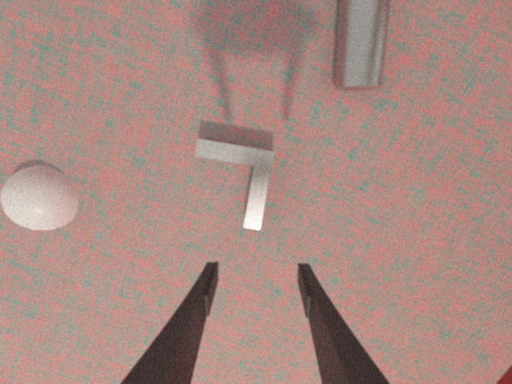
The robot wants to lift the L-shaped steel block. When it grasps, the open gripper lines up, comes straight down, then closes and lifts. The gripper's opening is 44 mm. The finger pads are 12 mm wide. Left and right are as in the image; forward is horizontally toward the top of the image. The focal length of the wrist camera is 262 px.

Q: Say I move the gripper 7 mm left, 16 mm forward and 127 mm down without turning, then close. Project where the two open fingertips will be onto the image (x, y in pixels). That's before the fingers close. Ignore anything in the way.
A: [230, 188] and [274, 188]

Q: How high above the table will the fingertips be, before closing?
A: 9 mm

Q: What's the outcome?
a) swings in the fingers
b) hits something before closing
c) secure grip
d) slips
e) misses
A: c
